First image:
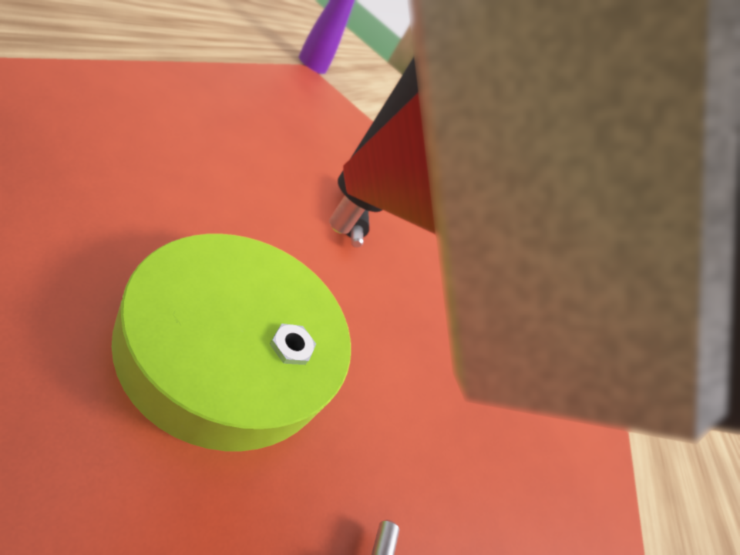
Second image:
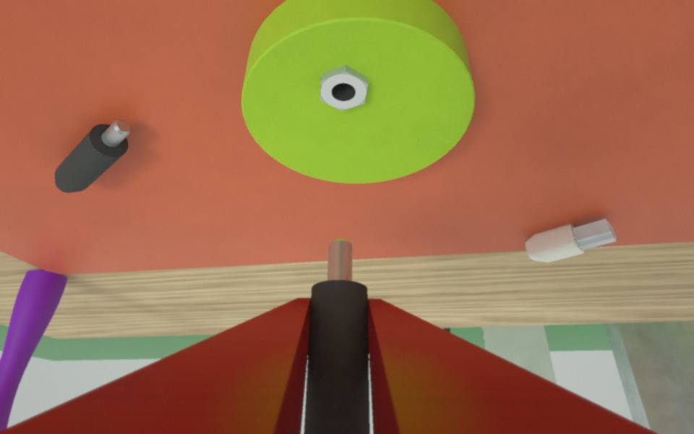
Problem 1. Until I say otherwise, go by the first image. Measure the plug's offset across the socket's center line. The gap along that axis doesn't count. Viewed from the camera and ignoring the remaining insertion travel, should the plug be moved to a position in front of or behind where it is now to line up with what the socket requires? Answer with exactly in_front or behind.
in_front
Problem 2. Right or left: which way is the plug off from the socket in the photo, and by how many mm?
Left, 8.5 mm
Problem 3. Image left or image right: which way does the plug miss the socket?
Image left
